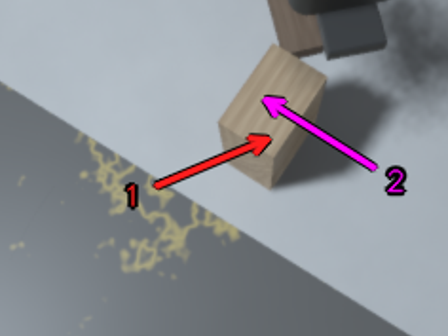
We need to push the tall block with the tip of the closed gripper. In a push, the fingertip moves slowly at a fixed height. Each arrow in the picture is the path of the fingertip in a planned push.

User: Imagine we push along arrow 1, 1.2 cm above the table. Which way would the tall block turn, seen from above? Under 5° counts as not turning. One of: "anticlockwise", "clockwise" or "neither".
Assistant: neither
